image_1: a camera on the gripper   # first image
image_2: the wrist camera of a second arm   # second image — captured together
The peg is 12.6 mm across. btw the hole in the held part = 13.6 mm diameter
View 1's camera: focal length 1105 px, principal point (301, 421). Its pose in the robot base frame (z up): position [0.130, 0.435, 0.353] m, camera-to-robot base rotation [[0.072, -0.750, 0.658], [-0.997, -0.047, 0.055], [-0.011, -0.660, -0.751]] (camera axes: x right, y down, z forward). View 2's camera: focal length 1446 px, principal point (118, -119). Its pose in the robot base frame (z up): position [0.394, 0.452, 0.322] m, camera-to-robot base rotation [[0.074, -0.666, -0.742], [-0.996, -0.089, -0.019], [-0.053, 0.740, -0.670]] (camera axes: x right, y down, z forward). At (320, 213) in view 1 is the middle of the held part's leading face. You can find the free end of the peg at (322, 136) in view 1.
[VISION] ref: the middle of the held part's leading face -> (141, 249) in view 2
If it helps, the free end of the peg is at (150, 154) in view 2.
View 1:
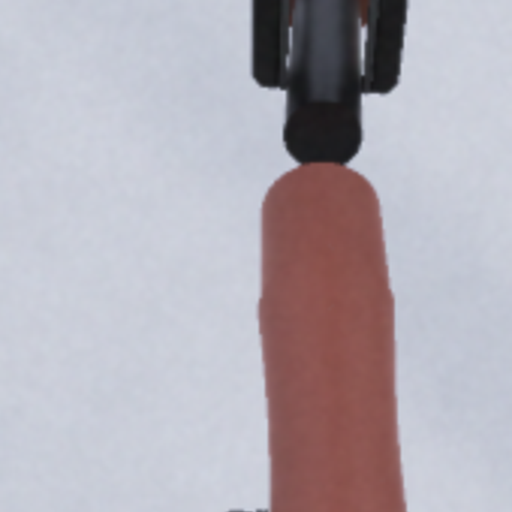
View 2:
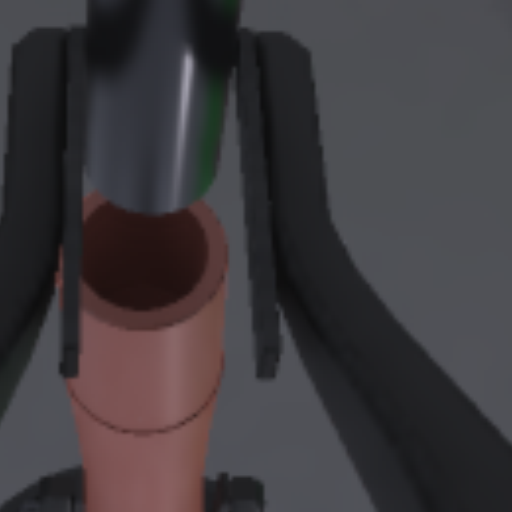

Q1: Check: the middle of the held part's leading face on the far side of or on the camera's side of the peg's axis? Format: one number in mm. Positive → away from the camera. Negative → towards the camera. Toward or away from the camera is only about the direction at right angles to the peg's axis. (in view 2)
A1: 1.5

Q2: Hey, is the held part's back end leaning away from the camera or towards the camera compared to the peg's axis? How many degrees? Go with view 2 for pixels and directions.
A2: 0 degrees

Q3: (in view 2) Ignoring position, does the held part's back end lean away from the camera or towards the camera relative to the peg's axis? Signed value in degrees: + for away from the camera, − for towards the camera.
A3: 0

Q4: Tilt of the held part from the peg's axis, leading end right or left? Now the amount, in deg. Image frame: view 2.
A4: 3 degrees left

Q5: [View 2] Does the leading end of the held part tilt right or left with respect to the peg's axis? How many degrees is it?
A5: 3 degrees left

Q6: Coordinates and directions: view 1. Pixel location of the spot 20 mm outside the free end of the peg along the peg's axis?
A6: (320, 209)

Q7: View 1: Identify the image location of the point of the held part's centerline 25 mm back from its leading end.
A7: (327, 323)

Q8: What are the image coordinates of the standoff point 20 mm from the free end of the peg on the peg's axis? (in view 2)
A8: (140, 268)

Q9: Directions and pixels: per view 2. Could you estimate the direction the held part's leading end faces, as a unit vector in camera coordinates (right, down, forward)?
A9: [-0.02, -0.71, -0.70]

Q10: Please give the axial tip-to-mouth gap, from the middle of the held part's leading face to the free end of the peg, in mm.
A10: 18.8

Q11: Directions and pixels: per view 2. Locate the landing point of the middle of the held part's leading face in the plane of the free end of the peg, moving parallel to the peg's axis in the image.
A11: (151, 141)

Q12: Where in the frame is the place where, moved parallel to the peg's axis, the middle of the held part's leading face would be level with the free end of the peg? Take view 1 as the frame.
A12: (322, 144)

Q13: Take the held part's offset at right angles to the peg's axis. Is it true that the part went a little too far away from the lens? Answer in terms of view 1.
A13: Yes

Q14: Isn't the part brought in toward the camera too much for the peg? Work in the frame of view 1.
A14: No
